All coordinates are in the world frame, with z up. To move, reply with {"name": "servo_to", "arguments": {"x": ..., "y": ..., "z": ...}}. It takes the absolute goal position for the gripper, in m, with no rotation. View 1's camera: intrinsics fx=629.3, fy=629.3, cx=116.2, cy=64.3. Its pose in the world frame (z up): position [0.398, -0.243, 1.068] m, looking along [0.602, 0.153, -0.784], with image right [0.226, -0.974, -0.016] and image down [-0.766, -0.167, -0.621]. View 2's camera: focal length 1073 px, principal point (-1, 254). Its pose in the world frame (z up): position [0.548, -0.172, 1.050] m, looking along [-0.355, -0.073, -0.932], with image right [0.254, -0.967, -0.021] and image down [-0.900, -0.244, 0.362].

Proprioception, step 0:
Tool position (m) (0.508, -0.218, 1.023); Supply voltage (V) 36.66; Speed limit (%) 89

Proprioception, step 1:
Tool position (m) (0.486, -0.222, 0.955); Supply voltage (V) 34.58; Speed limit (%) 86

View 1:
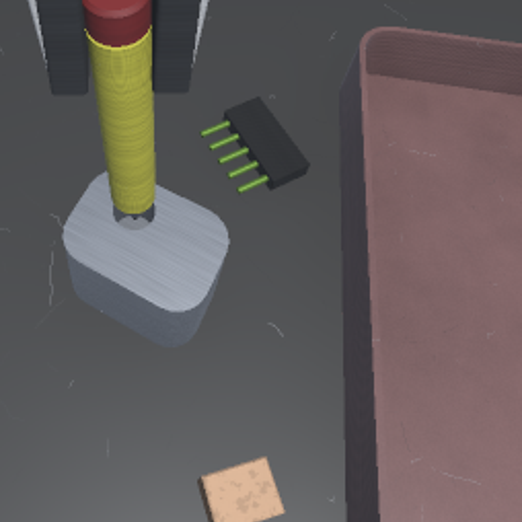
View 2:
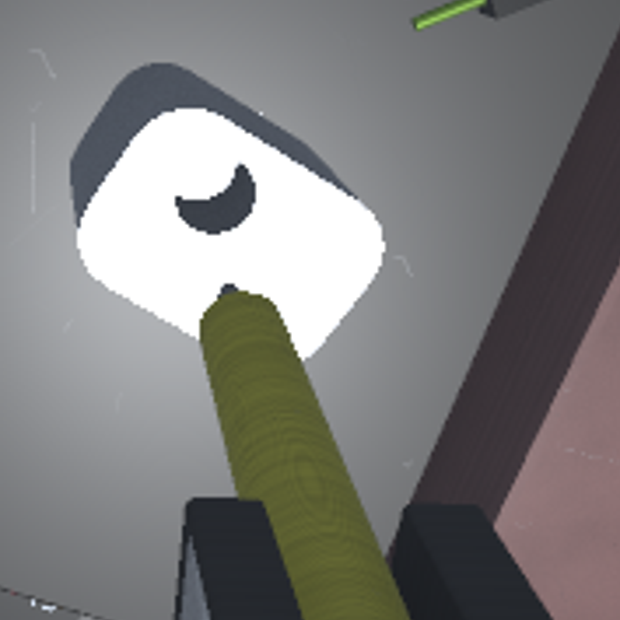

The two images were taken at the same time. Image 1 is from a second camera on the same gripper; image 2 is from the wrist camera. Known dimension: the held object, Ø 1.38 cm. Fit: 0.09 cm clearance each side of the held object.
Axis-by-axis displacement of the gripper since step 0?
(-0.022, -0.004, -0.068)
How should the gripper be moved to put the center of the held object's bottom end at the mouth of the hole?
{"name": "servo_to", "arguments": {"x": 0.497, "y": -0.219, "z": 0.938}}
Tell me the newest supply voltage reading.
34.58 V
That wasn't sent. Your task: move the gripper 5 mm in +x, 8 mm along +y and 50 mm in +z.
{"name": "servo_to", "arguments": {"x": 0.491, "y": -0.214, "z": 1.005}}
